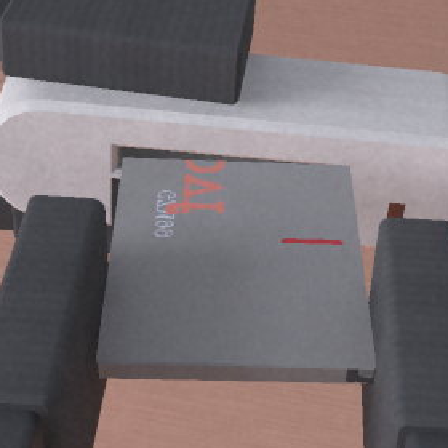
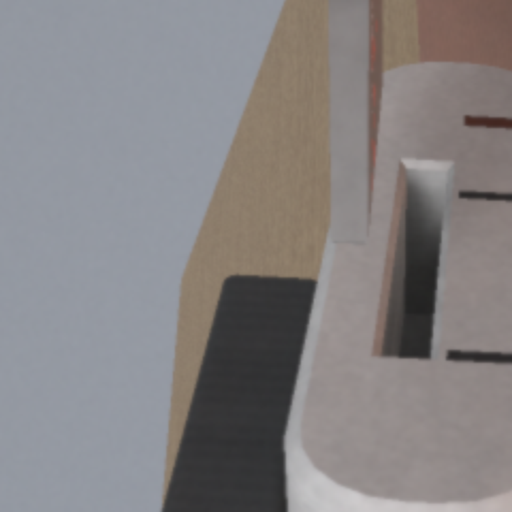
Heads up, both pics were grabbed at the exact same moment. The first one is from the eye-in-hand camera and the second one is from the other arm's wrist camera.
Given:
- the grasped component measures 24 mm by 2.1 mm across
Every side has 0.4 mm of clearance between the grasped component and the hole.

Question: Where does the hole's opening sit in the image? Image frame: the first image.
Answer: (226, 169)

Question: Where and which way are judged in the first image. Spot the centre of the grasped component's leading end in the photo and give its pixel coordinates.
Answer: (237, 168)

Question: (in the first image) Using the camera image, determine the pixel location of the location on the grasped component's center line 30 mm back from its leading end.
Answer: (237, 358)

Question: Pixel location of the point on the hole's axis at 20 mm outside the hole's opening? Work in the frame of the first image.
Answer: (216, 279)

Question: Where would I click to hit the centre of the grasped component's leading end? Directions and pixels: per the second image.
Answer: (359, 158)

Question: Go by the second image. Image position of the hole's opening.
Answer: (417, 249)

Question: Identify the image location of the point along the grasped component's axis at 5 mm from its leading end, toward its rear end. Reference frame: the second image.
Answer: (359, 83)

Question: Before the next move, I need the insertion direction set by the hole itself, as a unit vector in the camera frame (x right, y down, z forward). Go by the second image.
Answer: [-0.06, 0.78, 0.62]

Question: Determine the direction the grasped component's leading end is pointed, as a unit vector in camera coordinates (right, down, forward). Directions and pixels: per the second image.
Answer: [-0.06, 0.81, 0.59]

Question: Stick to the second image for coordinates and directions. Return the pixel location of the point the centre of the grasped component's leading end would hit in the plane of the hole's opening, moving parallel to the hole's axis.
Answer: (359, 237)

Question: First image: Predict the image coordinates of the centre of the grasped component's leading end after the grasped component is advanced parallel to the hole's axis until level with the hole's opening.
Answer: (239, 140)

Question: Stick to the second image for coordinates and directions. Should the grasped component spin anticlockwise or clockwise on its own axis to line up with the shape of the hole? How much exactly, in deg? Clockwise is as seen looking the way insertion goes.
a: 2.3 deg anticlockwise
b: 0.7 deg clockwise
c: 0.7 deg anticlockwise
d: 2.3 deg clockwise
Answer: d

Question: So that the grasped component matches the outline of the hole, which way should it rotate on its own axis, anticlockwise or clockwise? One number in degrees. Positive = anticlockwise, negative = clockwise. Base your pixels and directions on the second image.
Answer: -2.3

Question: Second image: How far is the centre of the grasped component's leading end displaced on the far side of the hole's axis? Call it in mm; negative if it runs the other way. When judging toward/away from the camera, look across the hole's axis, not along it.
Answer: 1.4

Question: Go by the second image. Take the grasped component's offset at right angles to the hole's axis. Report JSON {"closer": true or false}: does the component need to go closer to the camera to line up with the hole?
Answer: {"closer": true}

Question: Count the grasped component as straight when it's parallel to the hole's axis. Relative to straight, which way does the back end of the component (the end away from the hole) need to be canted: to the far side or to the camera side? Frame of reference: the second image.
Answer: Camera side

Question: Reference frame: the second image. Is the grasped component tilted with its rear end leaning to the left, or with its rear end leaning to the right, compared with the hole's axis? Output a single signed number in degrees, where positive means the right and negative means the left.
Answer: 0.2

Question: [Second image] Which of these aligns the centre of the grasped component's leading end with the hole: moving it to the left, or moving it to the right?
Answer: Right

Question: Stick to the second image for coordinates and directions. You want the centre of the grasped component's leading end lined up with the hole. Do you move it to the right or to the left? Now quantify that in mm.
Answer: Right, 3.8 mm
